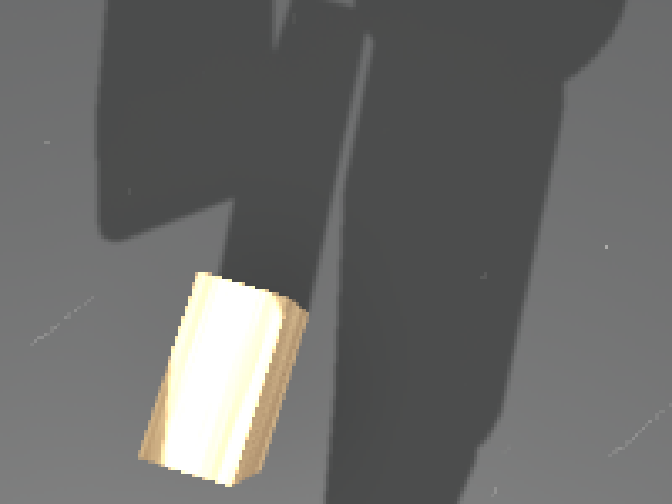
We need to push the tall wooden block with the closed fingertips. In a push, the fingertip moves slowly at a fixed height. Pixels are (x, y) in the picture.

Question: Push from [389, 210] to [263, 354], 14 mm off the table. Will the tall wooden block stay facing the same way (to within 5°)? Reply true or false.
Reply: true
